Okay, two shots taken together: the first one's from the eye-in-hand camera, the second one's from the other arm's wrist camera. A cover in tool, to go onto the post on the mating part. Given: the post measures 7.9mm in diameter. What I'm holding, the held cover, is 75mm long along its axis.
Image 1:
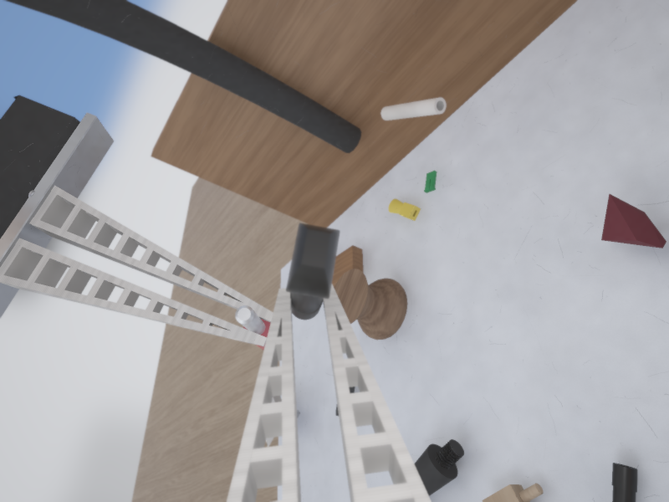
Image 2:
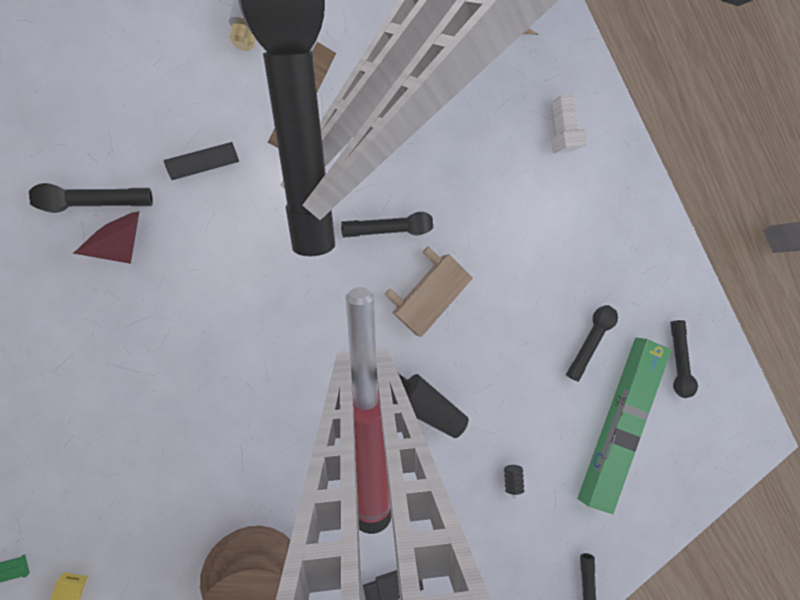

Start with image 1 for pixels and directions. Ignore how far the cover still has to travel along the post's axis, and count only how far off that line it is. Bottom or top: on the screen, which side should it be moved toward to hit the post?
bottom

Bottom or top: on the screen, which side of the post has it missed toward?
top

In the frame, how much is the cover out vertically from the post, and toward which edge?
3.9 mm, toward the top edge

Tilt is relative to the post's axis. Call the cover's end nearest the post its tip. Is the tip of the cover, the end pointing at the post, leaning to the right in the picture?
No

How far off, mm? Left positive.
-25.4 mm

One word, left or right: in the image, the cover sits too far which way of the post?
right
